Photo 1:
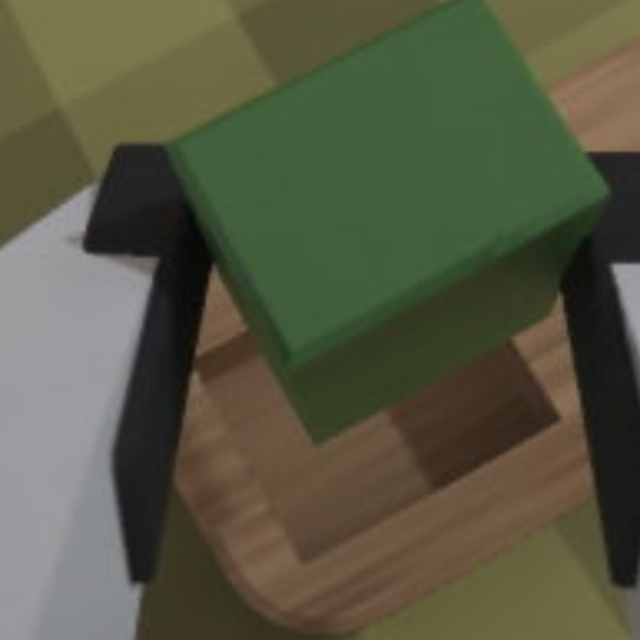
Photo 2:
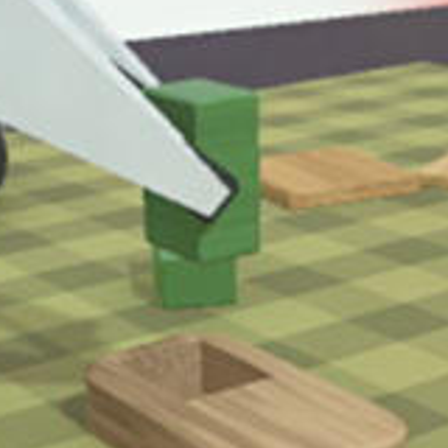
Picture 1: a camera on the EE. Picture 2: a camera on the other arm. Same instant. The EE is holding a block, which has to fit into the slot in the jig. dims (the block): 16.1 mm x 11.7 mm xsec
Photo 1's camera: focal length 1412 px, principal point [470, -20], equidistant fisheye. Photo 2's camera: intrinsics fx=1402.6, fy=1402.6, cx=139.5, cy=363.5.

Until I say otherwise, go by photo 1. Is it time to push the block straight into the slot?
Yes. It's lined up and straight, so slide it straight in.
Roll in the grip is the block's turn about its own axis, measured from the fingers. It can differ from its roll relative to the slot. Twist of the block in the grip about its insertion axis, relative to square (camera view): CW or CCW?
CCW
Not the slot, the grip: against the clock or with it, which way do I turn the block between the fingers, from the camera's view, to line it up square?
with
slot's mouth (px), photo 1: [373, 392]
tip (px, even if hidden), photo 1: [384, 302]
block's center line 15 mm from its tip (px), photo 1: [385, 234]
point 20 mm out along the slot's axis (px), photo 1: [371, 338]
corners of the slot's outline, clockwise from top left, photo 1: [187, 360], [442, 225], [562, 419], [302, 566]
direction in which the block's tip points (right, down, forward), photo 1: [-0.06, 0.45, 0.89]
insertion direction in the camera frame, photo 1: [-0.06, 0.45, 0.89]
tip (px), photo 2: [202, 248]
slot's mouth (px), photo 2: [193, 368]
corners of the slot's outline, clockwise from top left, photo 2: [114, 361], [200, 339], [275, 376], [185, 402]
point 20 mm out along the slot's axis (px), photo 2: [189, 254]
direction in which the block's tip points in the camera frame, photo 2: [0.04, 0.93, 0.37]
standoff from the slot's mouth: 21.1 mm
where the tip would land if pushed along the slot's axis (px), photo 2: [205, 370]
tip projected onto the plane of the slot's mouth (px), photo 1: [384, 366]
